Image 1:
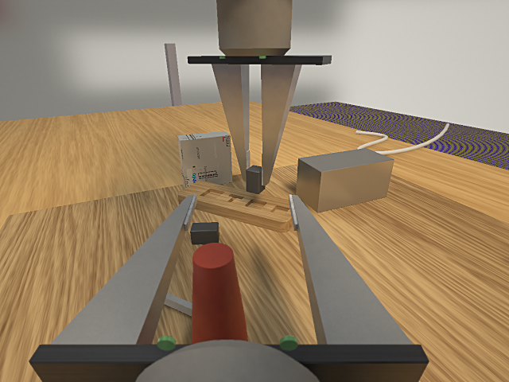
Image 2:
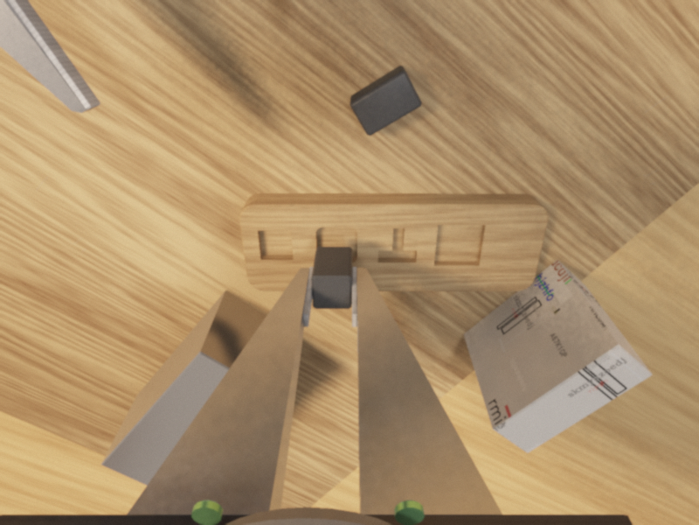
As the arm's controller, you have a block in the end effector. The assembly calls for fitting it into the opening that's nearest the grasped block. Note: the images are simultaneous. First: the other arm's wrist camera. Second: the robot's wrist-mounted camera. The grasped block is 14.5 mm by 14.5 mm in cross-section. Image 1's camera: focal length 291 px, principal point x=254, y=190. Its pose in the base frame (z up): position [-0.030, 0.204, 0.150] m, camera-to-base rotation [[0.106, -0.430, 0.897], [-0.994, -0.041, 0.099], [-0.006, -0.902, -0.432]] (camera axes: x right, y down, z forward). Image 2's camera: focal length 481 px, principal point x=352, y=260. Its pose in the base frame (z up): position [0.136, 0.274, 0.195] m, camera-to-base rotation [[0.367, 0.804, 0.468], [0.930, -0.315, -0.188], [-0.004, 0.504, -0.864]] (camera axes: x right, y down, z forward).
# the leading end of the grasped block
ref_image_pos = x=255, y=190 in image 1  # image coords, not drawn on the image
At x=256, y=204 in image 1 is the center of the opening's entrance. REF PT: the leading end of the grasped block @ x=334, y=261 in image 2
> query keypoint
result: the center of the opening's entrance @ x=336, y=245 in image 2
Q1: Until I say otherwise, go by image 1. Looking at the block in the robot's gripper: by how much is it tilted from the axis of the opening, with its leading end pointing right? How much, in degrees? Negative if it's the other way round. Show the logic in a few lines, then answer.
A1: Leading end at x=255, y=190
20 mm back along its center line: x=255, y=171
If it were straight, that would be at x=255, y=171
The difference has a component of 0.1 px right
At about 1.06 px/mm, that's 0.1 / 1.06 = 0.1 mm
Its back end leans asin(0.1 / 20) = 0° that way
Answer: 0

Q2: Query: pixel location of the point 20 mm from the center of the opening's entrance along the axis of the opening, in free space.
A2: x=255, y=185

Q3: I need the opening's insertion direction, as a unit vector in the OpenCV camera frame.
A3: [0.01, 0.90, 0.43]

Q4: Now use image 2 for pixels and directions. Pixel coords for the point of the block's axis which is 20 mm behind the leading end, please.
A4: x=332, y=289

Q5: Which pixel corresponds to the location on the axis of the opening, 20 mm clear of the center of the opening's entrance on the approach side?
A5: x=335, y=269

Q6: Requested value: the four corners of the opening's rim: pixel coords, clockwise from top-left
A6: x=315, y=227, x=357, y=227, x=357, y=263, x=317, y=263

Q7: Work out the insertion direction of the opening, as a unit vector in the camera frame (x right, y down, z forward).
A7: [0.00, -0.50, 0.86]

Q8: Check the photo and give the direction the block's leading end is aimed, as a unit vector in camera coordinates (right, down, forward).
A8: [0.01, -0.50, 0.86]

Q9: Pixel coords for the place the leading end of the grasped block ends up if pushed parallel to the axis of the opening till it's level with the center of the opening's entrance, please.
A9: x=335, y=243

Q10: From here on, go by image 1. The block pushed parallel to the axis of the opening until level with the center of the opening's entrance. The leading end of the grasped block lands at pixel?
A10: x=255, y=204
